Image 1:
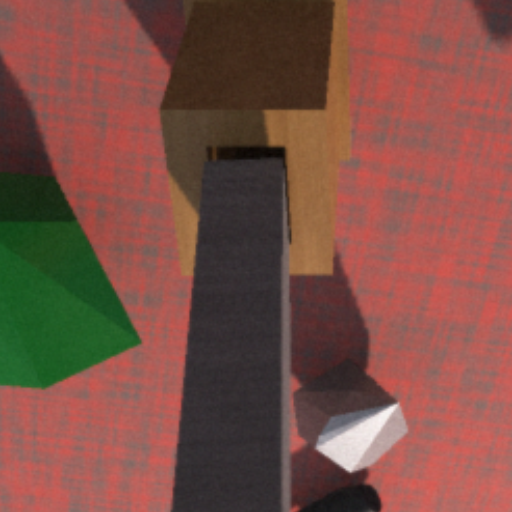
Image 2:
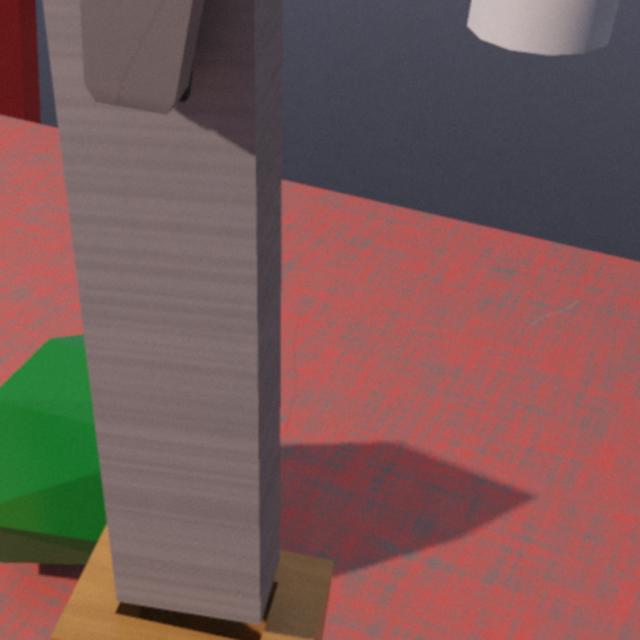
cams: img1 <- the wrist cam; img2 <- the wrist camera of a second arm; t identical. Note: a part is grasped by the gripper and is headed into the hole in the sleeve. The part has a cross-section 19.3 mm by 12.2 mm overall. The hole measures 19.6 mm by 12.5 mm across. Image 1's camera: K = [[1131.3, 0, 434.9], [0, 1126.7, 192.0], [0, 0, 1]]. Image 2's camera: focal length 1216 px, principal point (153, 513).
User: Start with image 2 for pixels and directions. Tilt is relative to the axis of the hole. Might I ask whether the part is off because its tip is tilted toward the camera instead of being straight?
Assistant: No
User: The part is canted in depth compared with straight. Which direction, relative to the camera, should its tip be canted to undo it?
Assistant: Toward the camera
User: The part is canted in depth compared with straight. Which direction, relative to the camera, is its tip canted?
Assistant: Away from the camera
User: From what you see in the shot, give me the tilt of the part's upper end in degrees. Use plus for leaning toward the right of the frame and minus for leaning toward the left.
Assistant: -5°
